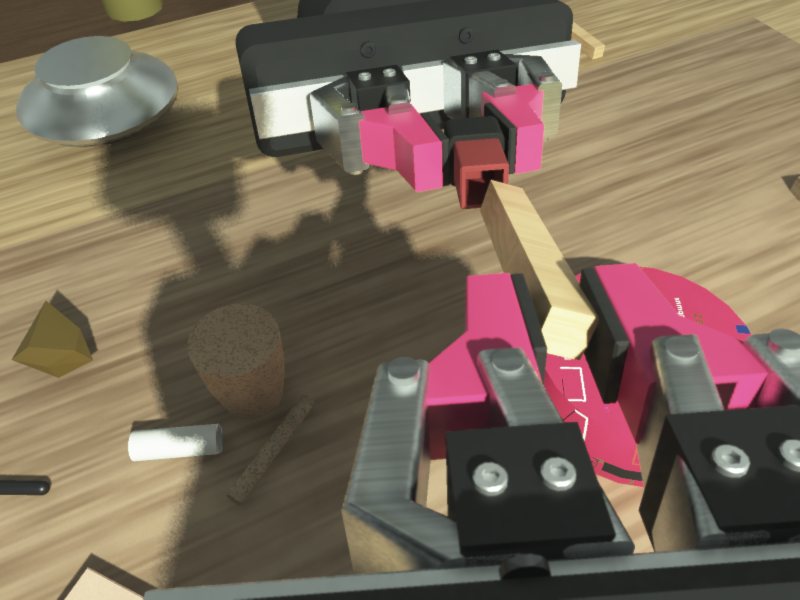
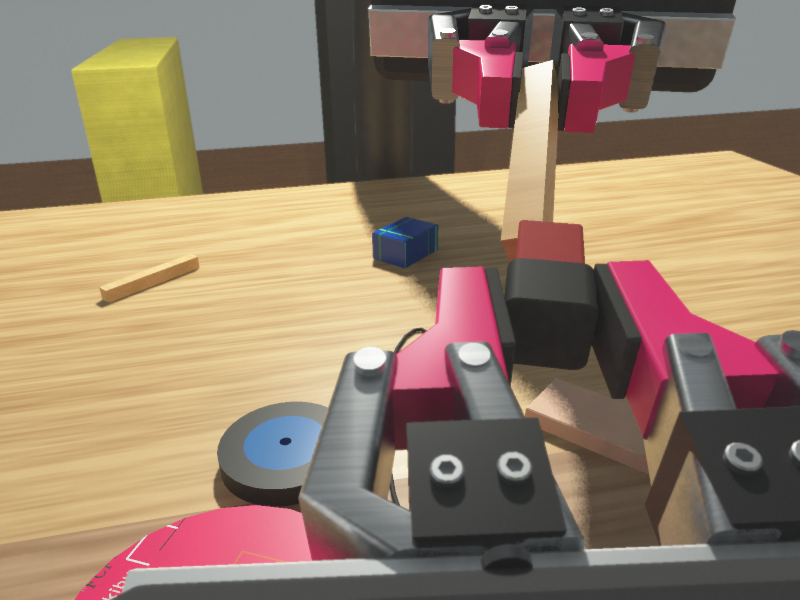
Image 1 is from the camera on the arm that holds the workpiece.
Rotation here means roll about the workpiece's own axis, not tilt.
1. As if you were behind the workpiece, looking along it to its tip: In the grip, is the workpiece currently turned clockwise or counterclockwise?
clockwise
